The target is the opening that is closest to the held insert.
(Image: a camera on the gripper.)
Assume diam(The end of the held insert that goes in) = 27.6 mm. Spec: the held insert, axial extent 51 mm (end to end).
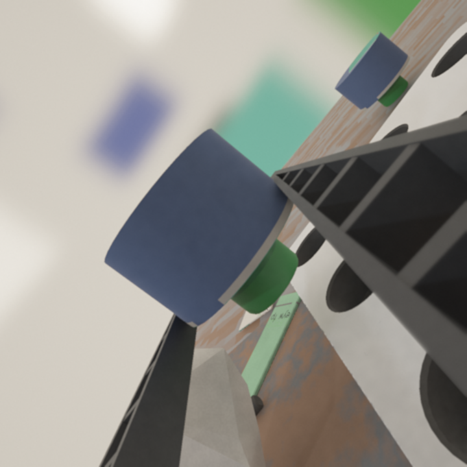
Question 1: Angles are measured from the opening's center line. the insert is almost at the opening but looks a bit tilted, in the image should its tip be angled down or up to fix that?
its tip should be angled up.
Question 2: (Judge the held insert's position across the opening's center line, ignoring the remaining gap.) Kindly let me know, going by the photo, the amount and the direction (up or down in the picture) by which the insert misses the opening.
Down, 20.7 mm
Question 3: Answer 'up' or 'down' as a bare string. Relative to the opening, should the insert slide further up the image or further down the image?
up
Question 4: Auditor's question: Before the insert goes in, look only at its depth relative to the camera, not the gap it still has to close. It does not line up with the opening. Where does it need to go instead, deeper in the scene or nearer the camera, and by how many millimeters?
Nearer the camera, 3.1 mm
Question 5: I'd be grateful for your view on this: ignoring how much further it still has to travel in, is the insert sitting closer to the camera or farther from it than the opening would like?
farther
